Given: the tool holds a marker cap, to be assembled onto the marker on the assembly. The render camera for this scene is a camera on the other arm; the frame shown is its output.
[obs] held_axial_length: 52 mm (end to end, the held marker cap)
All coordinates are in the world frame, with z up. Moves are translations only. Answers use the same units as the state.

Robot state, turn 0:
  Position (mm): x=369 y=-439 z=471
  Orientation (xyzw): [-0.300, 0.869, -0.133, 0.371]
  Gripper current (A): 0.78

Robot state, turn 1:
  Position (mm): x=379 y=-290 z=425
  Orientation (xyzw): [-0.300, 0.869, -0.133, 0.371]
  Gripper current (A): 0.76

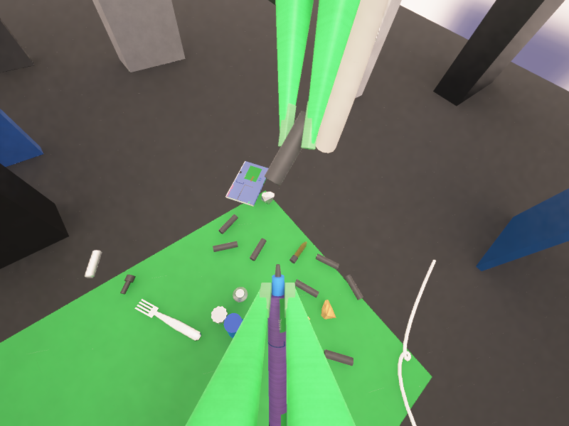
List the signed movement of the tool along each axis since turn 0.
x=10 y=149 z=-46
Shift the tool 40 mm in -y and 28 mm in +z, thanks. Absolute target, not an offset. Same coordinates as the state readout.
x=379 y=-330 z=453
